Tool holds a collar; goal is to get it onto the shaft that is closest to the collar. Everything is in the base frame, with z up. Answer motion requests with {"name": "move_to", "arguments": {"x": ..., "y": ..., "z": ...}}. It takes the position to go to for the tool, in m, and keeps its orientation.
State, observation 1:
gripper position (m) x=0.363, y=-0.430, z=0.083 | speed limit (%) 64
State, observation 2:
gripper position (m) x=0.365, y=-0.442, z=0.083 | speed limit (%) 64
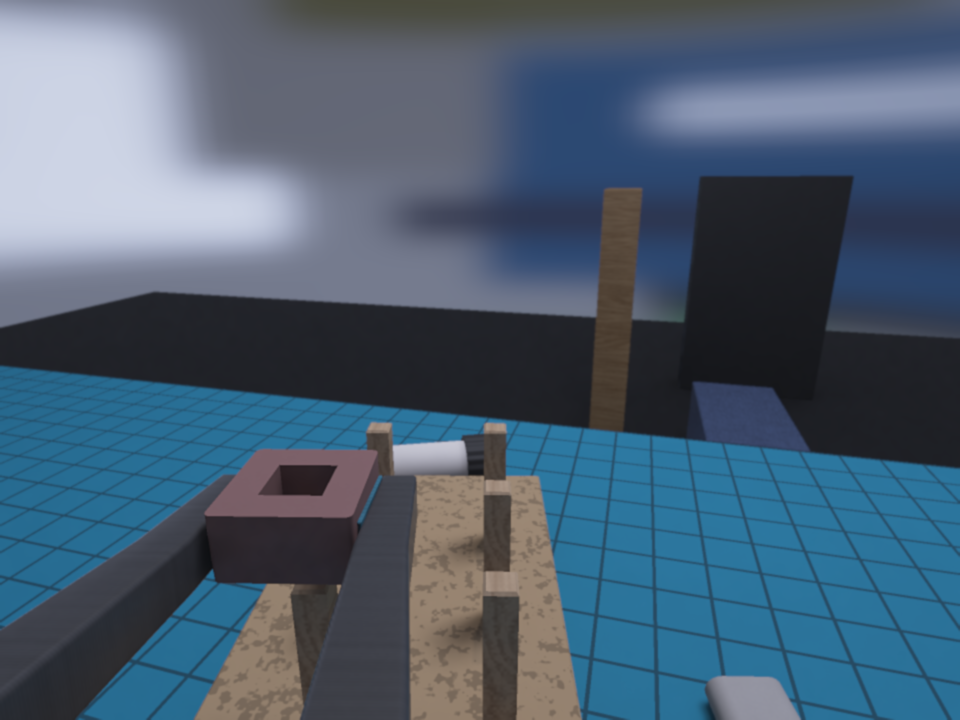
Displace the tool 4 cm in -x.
{"name": "move_to", "arguments": {"x": 0.325, "y": -0.442, "z": 0.083}}
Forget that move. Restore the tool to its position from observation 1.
{"name": "move_to", "arguments": {"x": 0.363, "y": -0.430, "z": 0.083}}
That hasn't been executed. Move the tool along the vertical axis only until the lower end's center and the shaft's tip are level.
{"name": "move_to", "arguments": {"x": 0.365, "y": -0.442, "z": 0.072}}
